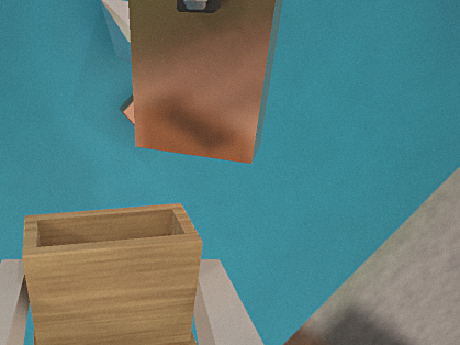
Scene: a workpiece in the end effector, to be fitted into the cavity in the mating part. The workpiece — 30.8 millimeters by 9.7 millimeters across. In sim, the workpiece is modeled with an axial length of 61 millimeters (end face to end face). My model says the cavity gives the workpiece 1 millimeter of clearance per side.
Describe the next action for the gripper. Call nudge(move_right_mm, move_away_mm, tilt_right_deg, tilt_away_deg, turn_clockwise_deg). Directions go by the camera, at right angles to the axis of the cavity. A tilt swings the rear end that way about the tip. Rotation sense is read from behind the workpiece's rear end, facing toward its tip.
nudge(-20.5, -27.7, 3, 6, -34)
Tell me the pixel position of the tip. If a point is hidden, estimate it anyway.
(196, 147)
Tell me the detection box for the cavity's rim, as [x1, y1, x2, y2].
[36, 209, 185, 247]
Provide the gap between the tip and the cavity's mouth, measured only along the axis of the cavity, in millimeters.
8.8 mm
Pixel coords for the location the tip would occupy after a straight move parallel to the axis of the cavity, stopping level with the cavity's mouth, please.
(193, 178)
